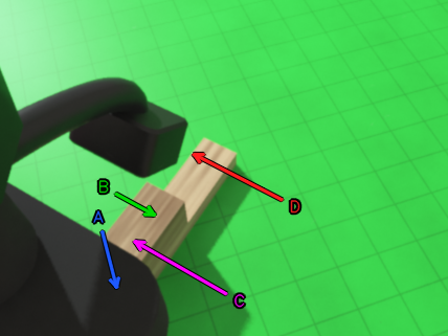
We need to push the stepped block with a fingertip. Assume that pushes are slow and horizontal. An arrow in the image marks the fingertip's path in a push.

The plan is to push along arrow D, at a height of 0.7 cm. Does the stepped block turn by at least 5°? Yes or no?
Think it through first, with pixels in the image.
The push goes from (281, 199) to (194, 154).
In the image, it goes mostly left.
The center of mass is at (161, 221). Projected to the push's height, it's at (163, 228).
The push's line passes above the center of mass.
Pushing left, above the center of mass, turns it counterclockwise.
Answer: Yes
